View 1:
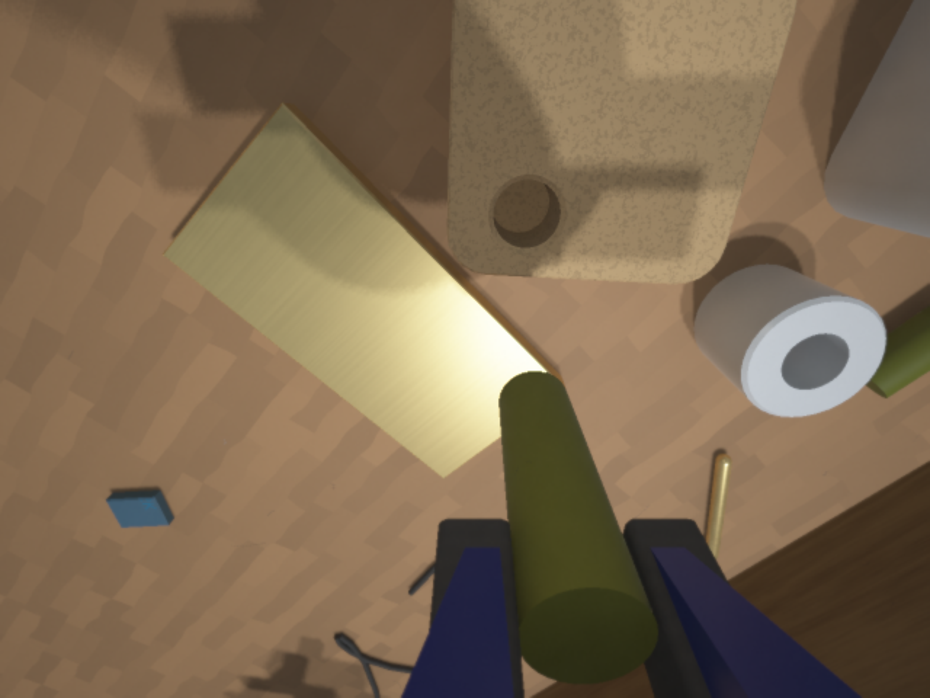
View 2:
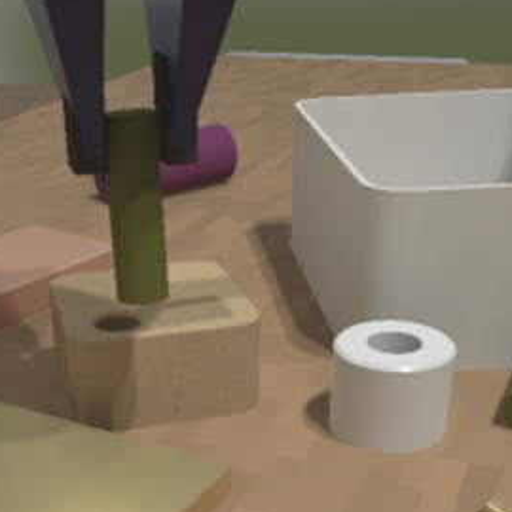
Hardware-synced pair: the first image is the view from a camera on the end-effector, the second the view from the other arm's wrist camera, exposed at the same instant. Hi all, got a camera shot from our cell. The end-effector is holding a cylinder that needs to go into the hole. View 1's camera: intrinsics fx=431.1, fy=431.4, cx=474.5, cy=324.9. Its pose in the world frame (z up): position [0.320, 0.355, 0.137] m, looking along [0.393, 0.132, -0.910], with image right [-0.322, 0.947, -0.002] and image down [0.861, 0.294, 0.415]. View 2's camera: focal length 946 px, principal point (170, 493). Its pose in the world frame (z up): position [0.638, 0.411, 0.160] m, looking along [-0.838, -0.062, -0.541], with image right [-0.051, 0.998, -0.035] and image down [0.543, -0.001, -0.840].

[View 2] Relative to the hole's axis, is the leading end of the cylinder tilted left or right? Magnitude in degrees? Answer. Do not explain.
Right, 1°

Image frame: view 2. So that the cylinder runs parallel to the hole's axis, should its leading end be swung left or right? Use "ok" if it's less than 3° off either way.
ok

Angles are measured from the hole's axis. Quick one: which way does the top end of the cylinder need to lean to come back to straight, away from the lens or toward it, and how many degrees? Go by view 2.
Toward the lens, 4°

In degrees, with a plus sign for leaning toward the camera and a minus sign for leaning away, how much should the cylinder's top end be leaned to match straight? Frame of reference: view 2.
+4°

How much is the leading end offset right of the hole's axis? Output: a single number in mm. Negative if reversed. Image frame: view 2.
8.8

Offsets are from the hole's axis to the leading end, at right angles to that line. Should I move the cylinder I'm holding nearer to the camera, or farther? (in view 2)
I should move it farther.

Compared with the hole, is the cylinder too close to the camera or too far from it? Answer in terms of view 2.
Too close
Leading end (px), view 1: (533, 401)
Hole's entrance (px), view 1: (527, 215)
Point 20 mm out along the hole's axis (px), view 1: (538, 234)
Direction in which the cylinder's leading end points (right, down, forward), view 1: [0.01, -0.34, 0.94]
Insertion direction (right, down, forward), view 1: [0.00, -0.41, 0.91]
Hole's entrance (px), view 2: (117, 321)
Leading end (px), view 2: (143, 297)
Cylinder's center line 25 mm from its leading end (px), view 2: (136, 212)
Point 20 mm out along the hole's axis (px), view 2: (113, 264)
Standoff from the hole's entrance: 22.0 mm
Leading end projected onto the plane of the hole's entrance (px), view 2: (146, 364)
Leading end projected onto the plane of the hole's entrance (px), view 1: (523, 355)

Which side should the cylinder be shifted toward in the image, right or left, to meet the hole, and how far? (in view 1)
Right, 11.1 mm
